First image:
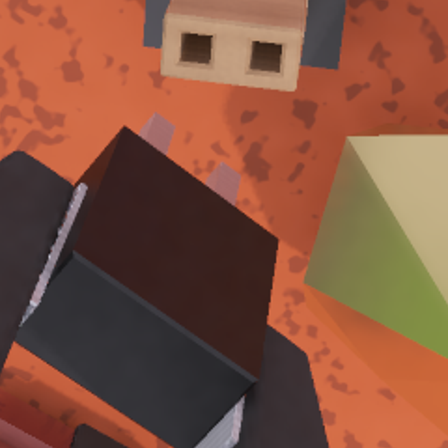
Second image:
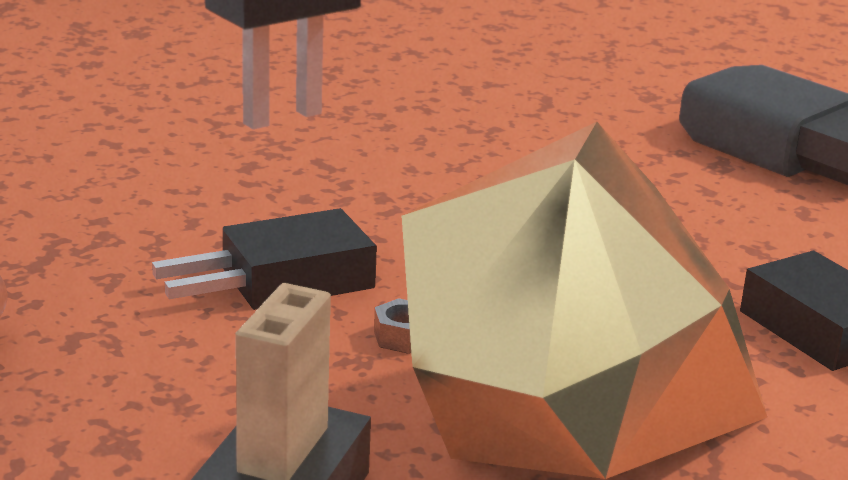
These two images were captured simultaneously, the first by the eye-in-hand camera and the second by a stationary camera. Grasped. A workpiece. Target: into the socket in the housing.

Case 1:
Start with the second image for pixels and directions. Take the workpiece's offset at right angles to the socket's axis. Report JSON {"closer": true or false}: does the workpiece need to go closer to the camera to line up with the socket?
{"closer": false}
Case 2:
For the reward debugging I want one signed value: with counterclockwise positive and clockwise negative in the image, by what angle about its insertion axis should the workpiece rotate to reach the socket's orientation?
33°
